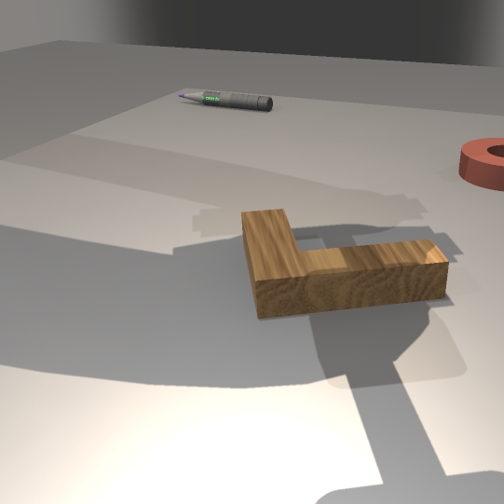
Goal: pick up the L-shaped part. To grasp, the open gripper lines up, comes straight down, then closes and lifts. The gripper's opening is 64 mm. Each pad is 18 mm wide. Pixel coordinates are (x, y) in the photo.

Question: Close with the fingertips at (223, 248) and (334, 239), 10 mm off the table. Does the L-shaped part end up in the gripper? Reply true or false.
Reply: true
